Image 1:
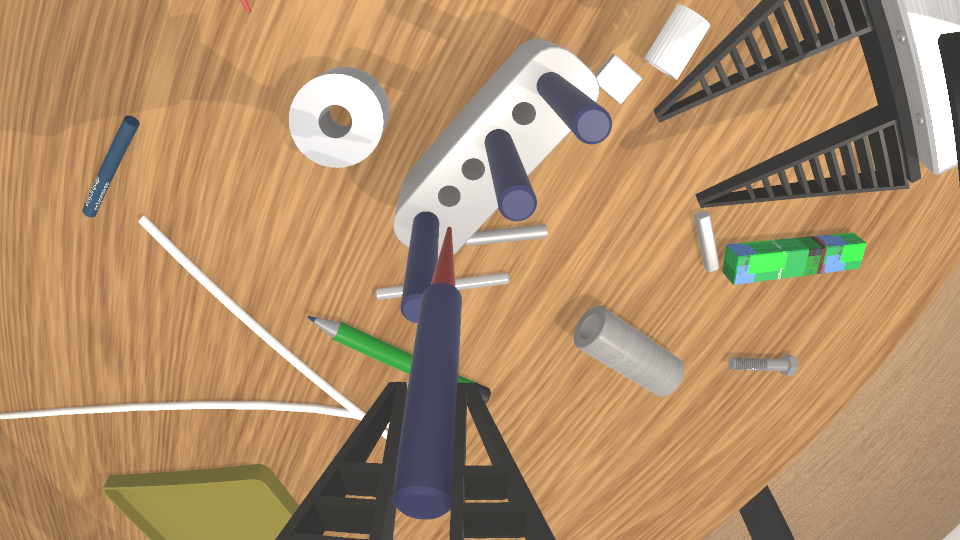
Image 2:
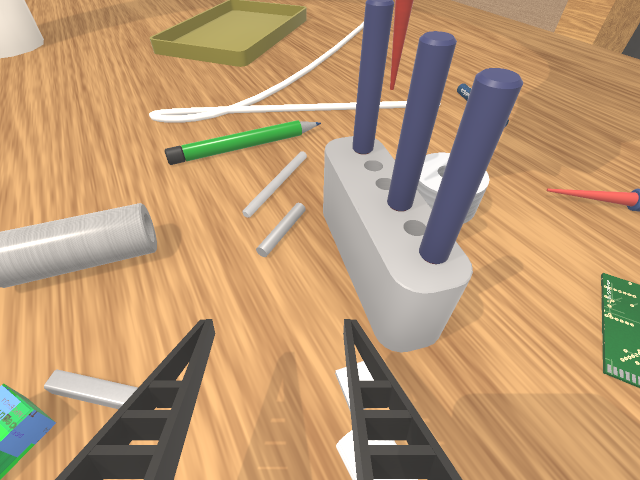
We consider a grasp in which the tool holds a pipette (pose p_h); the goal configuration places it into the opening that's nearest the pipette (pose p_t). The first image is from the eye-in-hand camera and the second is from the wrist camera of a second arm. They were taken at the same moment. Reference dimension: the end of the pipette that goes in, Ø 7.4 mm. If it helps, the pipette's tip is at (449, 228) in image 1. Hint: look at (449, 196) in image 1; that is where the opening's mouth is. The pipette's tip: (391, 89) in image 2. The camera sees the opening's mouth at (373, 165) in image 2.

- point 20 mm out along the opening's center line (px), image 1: (449, 217)
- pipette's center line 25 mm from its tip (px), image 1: (444, 270)
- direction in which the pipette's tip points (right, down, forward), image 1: [0.00, -0.53, 0.85]
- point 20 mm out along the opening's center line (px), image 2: (379, 125)
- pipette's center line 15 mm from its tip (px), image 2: (398, 45)
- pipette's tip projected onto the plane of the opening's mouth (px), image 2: (378, 167)
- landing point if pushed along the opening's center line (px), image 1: (449, 189)
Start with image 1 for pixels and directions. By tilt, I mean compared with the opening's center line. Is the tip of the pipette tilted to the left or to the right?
The tip is tilted to the right.
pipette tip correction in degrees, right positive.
-2.8
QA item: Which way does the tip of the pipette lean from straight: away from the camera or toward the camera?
The tip leans 2.6° toward the camera.
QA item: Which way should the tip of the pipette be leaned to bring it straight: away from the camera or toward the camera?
The tip should be leaned 2.6° away from the camera.
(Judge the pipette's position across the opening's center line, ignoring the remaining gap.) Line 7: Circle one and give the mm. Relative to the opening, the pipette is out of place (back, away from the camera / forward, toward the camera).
Forward, toward the camera, 3 mm
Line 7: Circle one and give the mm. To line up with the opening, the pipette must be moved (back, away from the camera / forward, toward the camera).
Back, away from the camera, 3 mm
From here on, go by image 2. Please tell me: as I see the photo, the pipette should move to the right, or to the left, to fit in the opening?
To the left
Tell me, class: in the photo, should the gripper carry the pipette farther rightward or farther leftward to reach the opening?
It should carry it farther leftward.
